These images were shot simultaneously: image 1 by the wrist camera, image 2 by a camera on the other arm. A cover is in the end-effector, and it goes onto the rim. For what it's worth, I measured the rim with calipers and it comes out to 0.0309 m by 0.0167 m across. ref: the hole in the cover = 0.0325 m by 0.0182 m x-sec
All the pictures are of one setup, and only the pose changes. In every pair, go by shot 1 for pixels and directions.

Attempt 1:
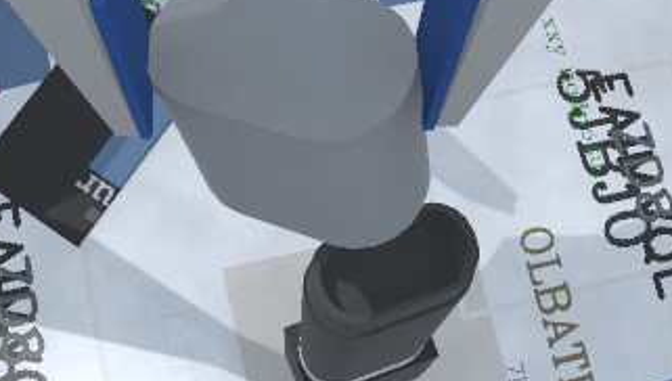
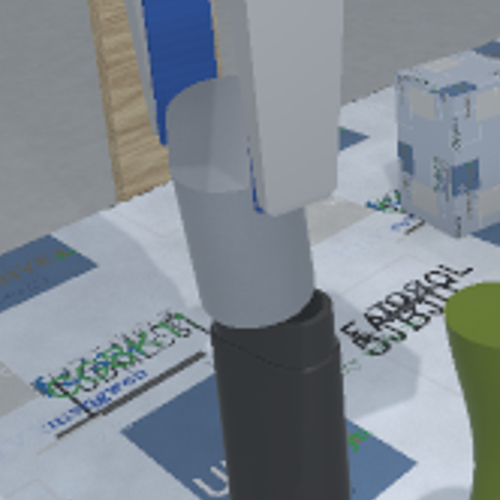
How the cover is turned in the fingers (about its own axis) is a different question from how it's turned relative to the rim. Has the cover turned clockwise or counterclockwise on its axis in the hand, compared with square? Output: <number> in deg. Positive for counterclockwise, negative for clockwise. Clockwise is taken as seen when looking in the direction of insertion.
-26
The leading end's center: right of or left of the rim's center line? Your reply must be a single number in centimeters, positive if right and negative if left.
-1.66
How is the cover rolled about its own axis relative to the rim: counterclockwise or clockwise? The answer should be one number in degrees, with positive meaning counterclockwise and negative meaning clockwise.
-44
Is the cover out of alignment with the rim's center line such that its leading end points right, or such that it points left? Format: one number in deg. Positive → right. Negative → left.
12
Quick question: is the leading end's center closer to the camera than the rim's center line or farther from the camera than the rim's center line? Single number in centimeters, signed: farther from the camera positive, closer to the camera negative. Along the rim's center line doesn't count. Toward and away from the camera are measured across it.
0.69
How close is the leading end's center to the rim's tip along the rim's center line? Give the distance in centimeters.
1.99 cm

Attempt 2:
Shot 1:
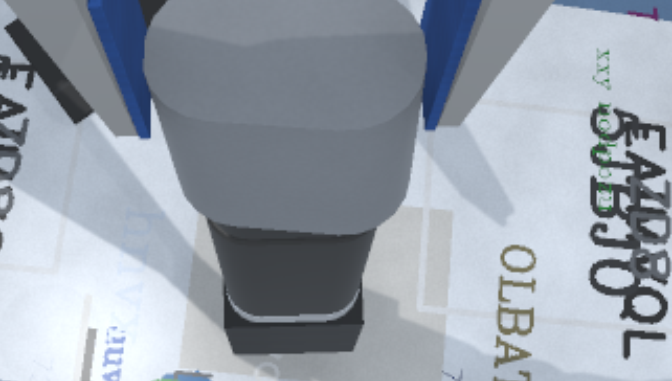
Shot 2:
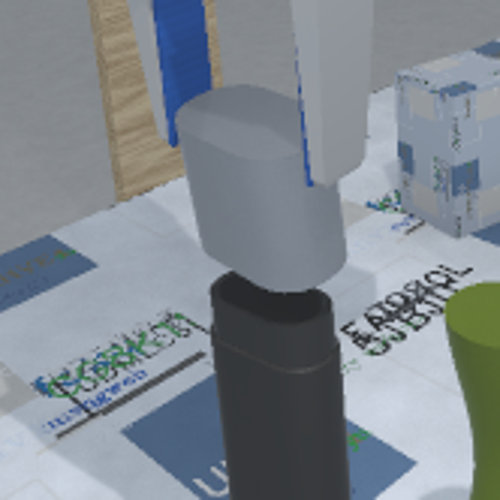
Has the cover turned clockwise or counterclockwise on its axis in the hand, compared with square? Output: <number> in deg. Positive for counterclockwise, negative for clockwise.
-8
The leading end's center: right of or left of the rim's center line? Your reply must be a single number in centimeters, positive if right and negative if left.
0.01
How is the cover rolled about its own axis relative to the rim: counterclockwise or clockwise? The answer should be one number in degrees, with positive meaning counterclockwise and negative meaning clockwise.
-8
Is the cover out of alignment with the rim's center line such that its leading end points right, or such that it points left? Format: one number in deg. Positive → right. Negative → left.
2
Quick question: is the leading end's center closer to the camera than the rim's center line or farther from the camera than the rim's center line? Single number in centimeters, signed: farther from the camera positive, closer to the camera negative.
-0.23
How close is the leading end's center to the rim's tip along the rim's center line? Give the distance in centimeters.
1.17 cm
